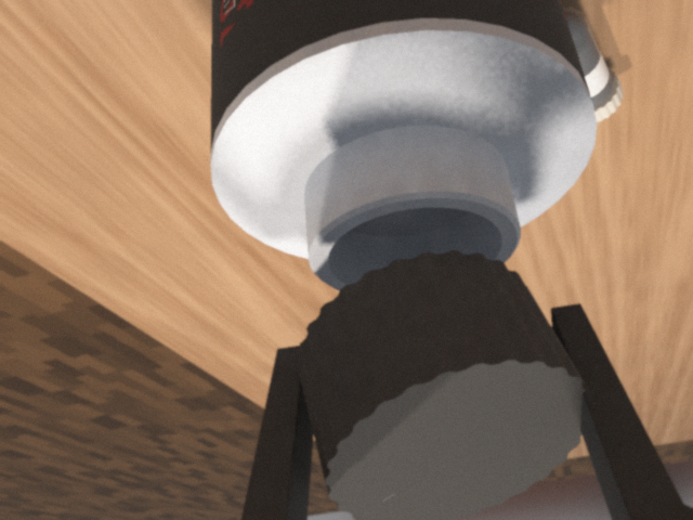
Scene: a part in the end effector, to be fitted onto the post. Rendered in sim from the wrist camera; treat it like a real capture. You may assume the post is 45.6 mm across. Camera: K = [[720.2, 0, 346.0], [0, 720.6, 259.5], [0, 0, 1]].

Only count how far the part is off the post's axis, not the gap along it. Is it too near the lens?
No
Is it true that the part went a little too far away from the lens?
Yes
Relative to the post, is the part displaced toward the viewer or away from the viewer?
Away from the viewer
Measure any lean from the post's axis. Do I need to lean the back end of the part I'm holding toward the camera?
No.
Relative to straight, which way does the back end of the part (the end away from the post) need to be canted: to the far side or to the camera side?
Far side
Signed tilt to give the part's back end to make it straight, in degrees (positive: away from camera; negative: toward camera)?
+17°
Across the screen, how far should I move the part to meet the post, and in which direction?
2.1 mm to the right
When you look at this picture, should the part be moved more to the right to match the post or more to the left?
right
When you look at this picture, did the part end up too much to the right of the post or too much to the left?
left
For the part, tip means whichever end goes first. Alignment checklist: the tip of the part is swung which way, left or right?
left
